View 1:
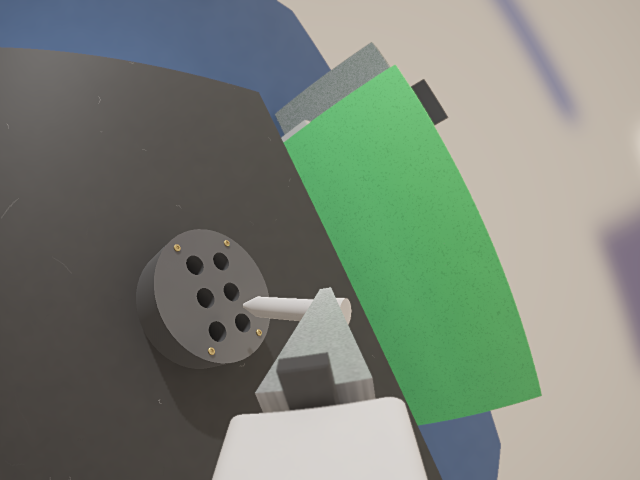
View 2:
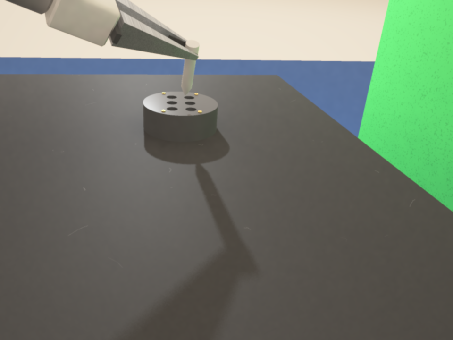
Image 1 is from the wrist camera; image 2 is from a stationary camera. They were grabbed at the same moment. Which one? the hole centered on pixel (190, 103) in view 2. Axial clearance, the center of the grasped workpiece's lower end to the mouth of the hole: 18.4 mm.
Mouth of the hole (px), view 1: [231, 291]
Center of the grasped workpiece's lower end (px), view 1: [244, 305]
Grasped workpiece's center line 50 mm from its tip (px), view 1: [300, 310]
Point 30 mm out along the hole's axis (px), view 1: [254, 280]
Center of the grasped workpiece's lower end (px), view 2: [185, 94]
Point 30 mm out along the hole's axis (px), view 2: [190, 83]
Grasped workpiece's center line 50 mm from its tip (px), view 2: [189, 65]
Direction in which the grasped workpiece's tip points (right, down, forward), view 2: [-0.18, 0.67, 0.72]
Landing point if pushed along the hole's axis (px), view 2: [185, 106]
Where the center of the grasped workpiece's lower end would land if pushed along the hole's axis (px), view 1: [230, 311]

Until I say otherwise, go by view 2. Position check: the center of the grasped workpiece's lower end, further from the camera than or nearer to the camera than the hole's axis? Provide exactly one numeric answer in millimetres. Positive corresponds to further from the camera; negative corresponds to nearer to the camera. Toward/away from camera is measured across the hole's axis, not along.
-16

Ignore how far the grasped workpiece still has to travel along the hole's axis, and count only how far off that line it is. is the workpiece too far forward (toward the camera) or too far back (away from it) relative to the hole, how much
too far forward, 16 mm

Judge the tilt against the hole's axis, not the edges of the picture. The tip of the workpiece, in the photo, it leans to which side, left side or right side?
left

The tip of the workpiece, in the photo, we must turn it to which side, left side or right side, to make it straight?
right

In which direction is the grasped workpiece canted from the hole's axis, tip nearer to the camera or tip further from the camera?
Further

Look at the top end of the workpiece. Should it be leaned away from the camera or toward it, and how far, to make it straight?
Away from the camera, 21 degrees

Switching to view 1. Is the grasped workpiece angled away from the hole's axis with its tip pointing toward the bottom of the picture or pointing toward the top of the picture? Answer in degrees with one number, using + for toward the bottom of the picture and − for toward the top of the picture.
-21

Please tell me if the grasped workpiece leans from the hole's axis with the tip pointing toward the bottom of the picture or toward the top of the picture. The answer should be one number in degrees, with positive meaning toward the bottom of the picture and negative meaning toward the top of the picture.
-21

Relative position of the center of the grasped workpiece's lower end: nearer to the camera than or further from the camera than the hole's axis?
Nearer

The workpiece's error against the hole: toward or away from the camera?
Toward
